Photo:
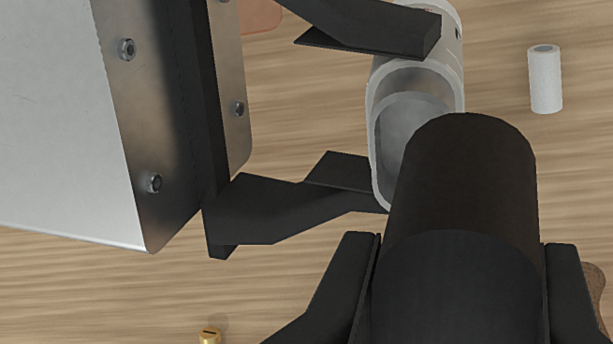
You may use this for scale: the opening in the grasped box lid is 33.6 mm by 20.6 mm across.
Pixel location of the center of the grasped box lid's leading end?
(465, 202)

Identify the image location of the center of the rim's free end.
(413, 157)

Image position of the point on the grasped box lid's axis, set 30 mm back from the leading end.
(454, 315)

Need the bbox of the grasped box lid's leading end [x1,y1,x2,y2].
[399, 111, 535, 279]

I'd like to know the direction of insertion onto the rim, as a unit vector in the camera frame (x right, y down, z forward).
[-0.02, -0.54, 0.84]

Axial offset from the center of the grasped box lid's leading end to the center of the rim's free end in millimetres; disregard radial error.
29 mm

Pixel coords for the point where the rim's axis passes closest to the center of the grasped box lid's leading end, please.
(406, 233)

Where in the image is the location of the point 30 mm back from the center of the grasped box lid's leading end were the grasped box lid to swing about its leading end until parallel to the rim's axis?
(469, 310)

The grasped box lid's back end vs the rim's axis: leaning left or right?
Left

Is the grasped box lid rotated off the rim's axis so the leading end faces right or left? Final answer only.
Right

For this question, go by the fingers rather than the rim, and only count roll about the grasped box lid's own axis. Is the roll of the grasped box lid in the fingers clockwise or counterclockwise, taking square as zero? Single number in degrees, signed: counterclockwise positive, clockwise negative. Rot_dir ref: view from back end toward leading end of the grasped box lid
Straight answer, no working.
-3

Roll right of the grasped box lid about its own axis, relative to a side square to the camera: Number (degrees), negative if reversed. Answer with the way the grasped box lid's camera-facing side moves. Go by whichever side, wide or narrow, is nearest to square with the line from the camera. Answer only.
+1

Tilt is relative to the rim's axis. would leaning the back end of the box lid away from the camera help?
no

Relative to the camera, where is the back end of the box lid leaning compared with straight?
Away from the camera

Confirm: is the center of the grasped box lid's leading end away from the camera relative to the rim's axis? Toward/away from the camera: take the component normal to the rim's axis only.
No

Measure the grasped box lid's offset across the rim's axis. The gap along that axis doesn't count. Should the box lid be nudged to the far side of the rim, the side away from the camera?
Yes

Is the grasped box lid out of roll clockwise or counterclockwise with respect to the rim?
Clockwise

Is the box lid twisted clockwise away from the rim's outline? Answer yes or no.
Yes
